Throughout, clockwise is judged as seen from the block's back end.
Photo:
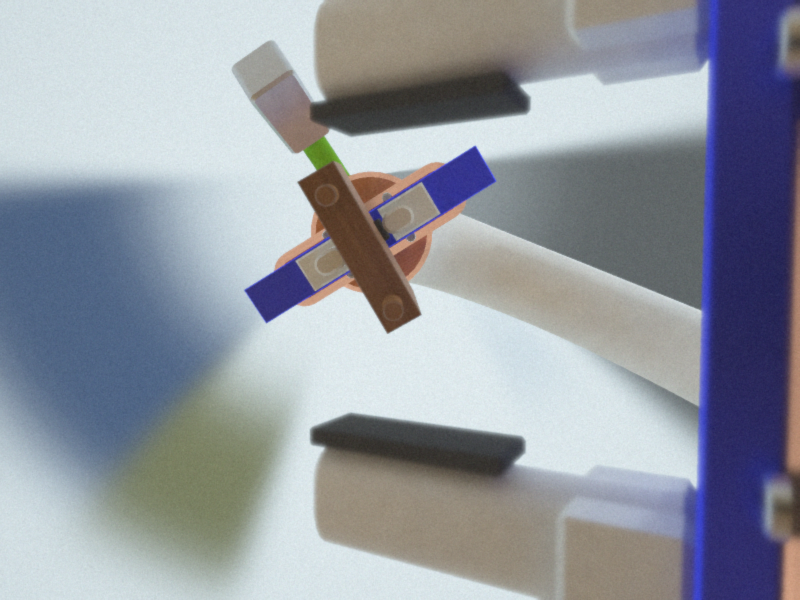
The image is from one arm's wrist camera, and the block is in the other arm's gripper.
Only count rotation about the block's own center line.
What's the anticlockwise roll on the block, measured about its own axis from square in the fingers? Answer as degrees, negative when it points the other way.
2

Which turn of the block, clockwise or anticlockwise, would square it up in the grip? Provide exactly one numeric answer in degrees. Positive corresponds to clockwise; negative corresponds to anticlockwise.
2
